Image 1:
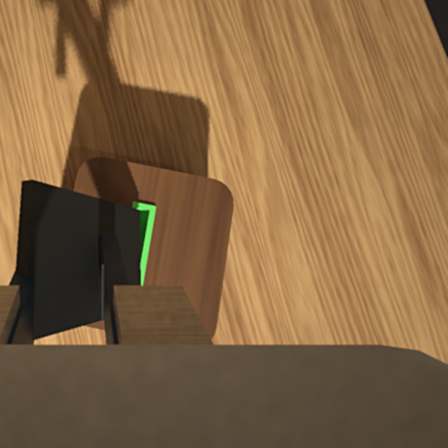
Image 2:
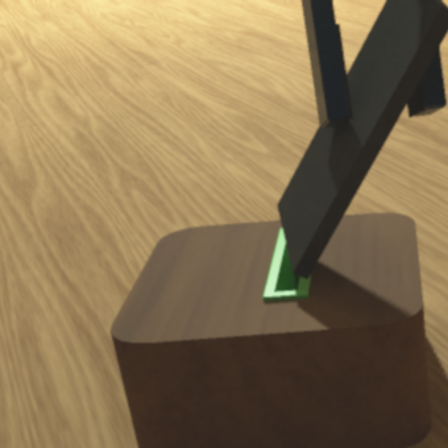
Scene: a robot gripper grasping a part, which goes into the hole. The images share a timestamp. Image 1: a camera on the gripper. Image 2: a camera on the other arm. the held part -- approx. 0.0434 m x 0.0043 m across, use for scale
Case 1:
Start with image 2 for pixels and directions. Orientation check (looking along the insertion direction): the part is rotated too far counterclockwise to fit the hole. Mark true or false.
True
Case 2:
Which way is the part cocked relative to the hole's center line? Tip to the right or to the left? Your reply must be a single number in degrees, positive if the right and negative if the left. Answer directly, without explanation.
-34
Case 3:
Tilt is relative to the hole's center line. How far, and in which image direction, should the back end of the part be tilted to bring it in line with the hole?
34° to the left
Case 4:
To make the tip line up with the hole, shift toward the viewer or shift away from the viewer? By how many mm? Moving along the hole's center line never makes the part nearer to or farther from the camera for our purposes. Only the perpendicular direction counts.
toward, 0.1 mm
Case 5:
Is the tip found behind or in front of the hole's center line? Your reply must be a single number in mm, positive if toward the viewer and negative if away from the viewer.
-0.1
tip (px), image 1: (136, 257)
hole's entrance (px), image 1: (135, 256)
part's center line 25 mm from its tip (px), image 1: (109, 257)
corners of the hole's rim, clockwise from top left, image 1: (137, 207), (149, 210), (133, 306), (120, 304)
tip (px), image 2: (291, 240)
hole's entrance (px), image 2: (292, 258)
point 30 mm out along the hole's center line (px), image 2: (278, 151)
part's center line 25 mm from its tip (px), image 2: (333, 162)
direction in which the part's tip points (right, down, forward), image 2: [-0.50, 0.78, 0.37]
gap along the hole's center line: 5.1 mm
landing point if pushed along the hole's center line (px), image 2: (293, 257)
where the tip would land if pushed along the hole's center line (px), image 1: (134, 256)
